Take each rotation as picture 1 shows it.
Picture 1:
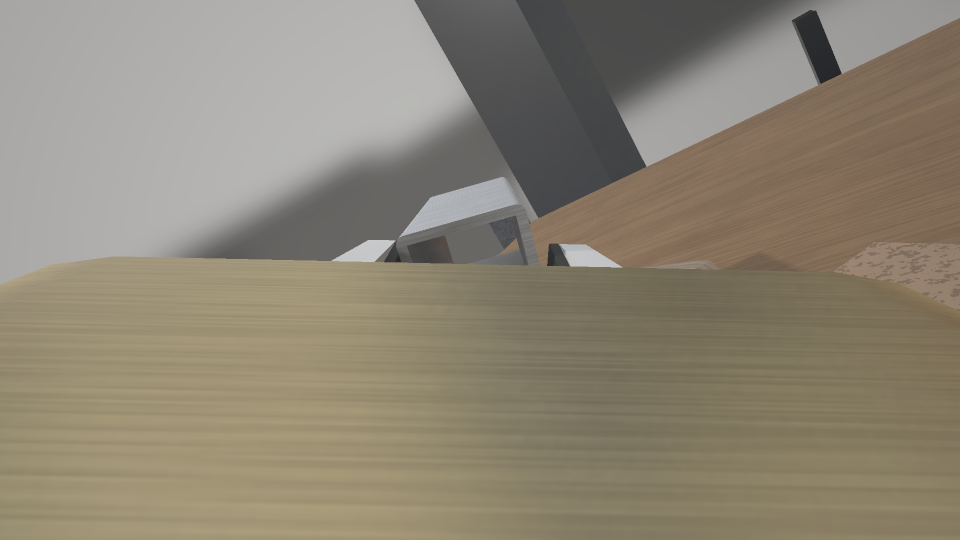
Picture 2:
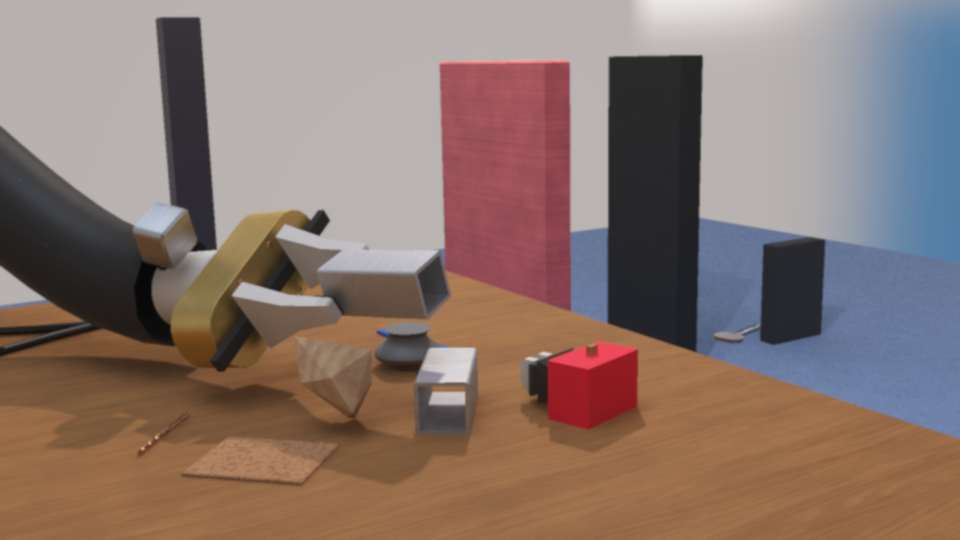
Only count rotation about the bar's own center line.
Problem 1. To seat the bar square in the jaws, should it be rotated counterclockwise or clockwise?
clockwise
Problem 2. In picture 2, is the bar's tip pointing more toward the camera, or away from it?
toward
